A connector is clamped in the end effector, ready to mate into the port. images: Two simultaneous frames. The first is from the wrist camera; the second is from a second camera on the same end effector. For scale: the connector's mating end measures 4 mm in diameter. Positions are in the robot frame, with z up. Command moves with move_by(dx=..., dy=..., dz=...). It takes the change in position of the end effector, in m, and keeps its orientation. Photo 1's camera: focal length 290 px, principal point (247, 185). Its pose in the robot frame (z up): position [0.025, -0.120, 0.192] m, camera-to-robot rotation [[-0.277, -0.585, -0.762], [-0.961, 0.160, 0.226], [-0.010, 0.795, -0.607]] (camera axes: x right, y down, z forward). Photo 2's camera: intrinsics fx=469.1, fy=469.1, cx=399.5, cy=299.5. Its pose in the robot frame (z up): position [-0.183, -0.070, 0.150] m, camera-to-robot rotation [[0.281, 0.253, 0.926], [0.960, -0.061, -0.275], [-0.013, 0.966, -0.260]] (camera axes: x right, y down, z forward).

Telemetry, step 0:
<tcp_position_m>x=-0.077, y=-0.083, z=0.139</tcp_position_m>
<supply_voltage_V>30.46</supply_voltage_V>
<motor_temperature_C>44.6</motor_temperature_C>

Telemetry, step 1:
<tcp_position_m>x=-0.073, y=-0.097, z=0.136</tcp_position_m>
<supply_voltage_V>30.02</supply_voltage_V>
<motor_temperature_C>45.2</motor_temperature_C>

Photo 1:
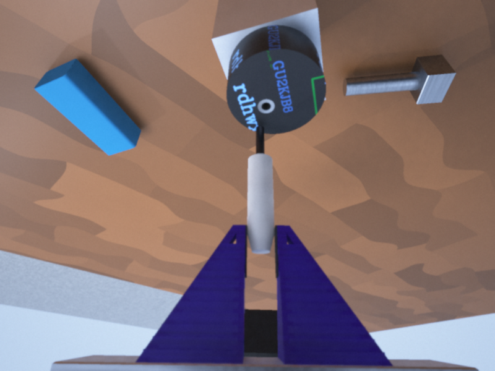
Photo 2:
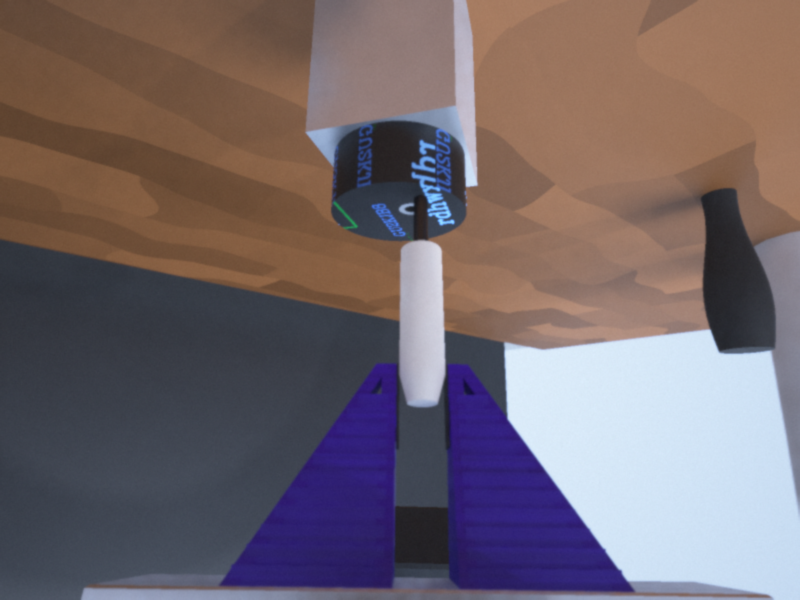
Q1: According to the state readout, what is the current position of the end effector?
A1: x=-0.073, y=-0.097, z=0.136

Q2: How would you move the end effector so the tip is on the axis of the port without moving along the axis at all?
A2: move_by(dx=0.010, dy=-0.005, dz=0.000)

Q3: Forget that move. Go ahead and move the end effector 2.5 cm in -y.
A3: move_by(dx=0.000, dy=-0.025, dz=0.000)
